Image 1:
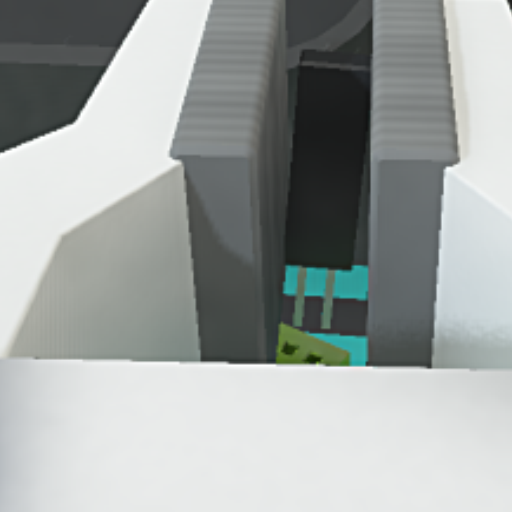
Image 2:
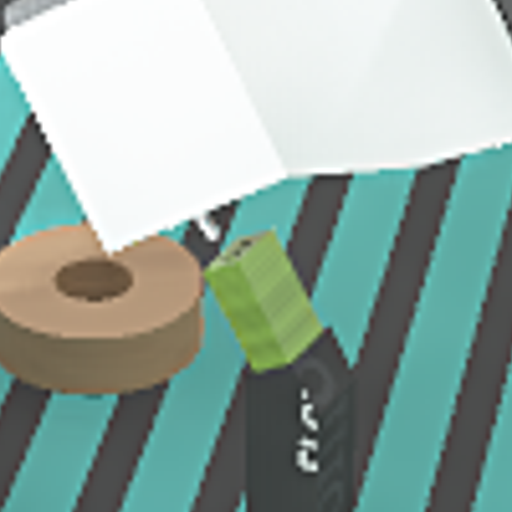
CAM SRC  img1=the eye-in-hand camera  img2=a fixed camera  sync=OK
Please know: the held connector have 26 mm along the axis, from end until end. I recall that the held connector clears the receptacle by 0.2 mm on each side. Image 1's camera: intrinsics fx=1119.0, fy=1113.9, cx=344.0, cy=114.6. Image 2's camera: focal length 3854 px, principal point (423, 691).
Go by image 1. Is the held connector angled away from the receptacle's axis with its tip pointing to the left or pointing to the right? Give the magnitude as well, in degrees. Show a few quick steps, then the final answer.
Tip at (311, 325)
20 mm back along its center line: (331, 123)
If it were straight, that would be at (309, 143)
The difference has a component of 23.0 px to the right
At about 12.15 px/mm, that's 23.0 / 12.15 = 1.9 mm
Its back end leans asin(1.9 / 20) = 5° that way, so its tip points to the left
=> 5 degrees left

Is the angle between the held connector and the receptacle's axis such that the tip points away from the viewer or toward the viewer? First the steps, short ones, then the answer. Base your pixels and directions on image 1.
If it were straight, the held connector would be seen about 47° from end-on
It's seen about 57° from end-on
Its back end leans 57 - 47 = 10° away from the viewer, so its tip points toward the viewer
=> Toward

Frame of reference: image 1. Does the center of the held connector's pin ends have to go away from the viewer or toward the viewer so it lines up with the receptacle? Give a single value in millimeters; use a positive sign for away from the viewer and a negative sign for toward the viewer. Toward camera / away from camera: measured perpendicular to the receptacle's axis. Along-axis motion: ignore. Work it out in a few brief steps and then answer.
Image 1: tip at (311, 325), receptacle at (300, 353)
Image 2: tip at (216, 236), receptacle at (238, 249)
Let g be the gap along the axis, d the offset away from image 1's camera, and s the offset to the right in image 1
s ≈ 1.0 mm
In image 1 it looks 2.5 mm out along the axis: 0.71 g + 0.7 d = 2.5
In image 2 it looks -1.4 mm across the axis (right is positive): -0.99 d + 0.12 s = -1.4
Solving: g = 2.0 mm, d = 1.5 mm
=> -1.5

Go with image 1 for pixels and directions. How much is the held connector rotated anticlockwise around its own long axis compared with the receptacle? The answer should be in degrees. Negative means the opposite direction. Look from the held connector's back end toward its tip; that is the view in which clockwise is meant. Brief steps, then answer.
Across its tip, its midline runs from (293, 323) to (329, 326)
Matched to the receptacle, that would run from (296, 319) to (327, 331)
So it's rolled about 29° anticlockwise
=> 29
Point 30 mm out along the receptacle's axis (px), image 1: (294, 68)
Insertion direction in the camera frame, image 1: [0.00, 0.84, 0.54]
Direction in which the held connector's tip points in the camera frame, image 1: [-0.09, 0.92, 0.38]
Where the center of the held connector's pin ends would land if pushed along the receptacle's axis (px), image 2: (225, 253)
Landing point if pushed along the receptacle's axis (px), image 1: (311, 341)
